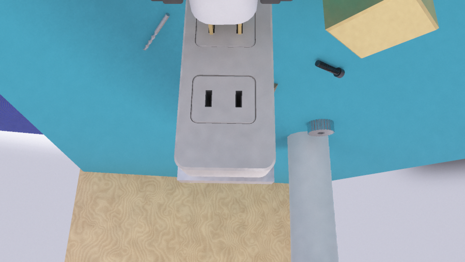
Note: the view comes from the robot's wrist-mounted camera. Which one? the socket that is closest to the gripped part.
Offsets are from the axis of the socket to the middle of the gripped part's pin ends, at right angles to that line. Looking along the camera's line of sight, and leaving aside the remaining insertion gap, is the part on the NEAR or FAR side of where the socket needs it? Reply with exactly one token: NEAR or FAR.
NEAR

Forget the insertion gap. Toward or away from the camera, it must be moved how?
Away from the camera
